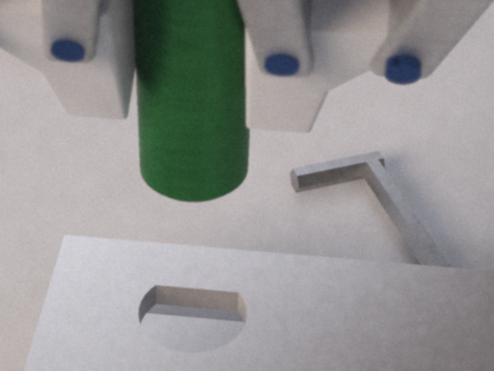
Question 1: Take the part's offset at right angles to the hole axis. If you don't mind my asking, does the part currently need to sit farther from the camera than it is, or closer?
farther
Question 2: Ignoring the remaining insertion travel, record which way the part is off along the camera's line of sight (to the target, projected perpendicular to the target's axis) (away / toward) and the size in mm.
Toward, 0.8 mm
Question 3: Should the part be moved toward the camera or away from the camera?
away from the camera
